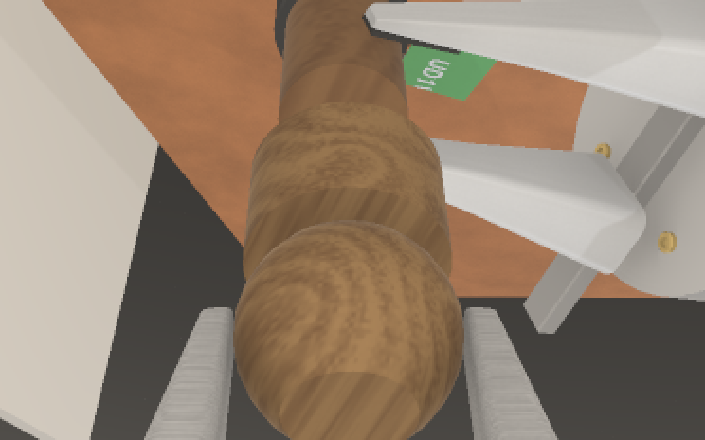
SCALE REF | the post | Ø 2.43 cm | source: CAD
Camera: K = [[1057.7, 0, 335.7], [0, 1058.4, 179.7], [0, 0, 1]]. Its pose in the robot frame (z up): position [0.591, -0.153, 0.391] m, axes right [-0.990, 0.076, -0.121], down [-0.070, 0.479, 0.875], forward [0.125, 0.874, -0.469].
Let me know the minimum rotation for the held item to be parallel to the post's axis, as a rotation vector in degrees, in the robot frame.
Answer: [5, 0, 1]

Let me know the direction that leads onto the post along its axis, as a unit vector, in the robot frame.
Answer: [0.14, 0.44, -0.89]

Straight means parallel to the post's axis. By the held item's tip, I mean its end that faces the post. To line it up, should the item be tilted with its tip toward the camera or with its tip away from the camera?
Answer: Tilt it 5.1° with its tip away from the camera.

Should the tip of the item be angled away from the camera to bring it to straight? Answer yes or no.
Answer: yes

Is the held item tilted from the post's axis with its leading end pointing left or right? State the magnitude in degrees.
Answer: 0.0 degrees

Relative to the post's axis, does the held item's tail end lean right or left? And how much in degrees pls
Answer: 0.0 degrees

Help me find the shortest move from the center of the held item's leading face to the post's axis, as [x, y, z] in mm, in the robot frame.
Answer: [0.4, 2.4, 1.3]

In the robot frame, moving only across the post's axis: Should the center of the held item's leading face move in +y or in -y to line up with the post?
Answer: +y

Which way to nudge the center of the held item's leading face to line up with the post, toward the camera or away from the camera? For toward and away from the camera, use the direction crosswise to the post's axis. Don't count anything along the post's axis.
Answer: away

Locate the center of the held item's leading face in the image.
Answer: (346, 177)

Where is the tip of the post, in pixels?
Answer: (343, 121)

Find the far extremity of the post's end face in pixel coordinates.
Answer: (344, 174)

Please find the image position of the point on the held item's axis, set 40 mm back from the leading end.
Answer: (348, 365)

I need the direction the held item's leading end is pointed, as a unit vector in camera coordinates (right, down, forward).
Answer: [0.00, -0.65, 0.76]

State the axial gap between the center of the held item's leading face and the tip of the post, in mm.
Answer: 22 mm

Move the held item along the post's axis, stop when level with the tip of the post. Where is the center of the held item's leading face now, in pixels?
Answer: (345, 108)

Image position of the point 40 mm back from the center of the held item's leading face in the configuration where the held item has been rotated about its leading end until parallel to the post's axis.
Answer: (348, 347)

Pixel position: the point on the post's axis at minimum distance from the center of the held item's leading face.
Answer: (344, 191)
